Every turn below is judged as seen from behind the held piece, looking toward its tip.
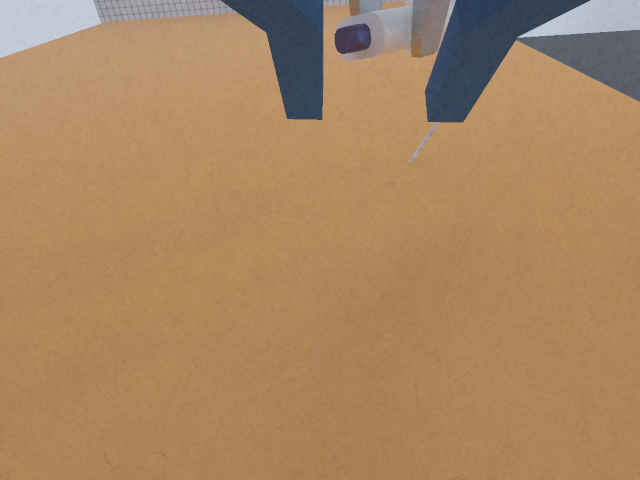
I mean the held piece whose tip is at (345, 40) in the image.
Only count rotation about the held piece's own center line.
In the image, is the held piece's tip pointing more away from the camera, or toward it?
Toward

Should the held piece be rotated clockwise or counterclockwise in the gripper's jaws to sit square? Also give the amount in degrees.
Counterclockwise, 12.2°

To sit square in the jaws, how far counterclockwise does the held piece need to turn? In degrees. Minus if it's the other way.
12.2
